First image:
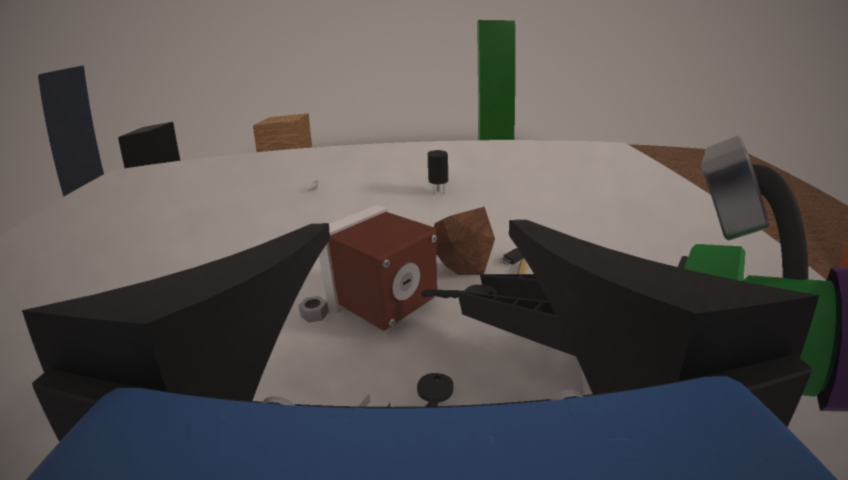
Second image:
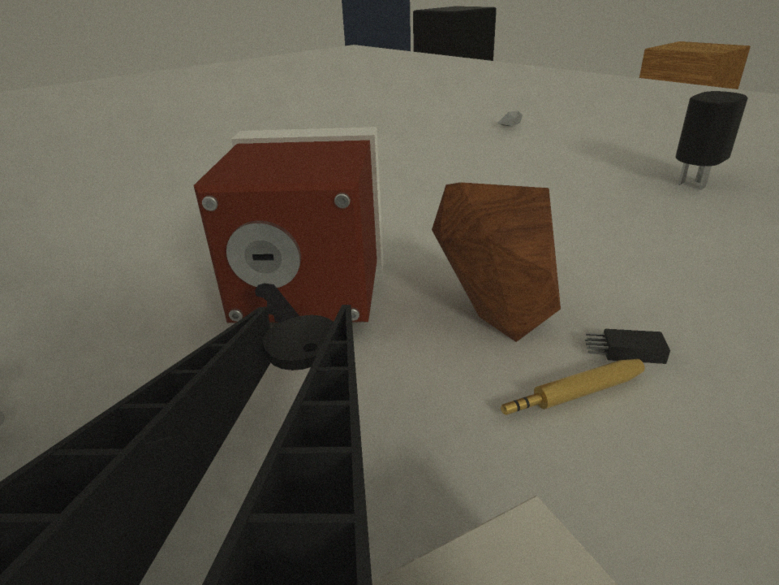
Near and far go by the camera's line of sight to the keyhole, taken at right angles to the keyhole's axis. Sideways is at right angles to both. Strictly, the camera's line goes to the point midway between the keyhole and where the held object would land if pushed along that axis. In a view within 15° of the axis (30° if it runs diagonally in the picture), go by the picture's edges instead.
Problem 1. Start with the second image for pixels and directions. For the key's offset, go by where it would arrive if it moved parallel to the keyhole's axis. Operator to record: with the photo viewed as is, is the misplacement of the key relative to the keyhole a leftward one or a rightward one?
Rightward
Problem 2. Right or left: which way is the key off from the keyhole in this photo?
It's off to the right.
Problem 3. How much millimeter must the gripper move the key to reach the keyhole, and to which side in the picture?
4.1 mm to the left
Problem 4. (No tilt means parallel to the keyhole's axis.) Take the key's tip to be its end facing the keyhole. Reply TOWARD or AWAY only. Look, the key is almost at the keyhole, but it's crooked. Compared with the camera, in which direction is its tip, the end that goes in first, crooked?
AWAY
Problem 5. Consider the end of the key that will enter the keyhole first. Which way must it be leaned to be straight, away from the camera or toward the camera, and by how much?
Toward the camera, 20°
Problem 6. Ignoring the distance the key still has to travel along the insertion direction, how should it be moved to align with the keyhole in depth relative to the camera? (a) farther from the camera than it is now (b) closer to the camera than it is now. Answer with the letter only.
b
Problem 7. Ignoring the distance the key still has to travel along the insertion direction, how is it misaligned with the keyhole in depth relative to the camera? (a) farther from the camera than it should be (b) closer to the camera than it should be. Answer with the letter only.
a
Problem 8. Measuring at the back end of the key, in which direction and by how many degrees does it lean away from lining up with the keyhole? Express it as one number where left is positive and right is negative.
-26°
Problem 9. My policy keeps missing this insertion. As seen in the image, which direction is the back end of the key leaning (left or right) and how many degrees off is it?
Right, 26 degrees
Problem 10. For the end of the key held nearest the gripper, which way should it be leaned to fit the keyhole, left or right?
left
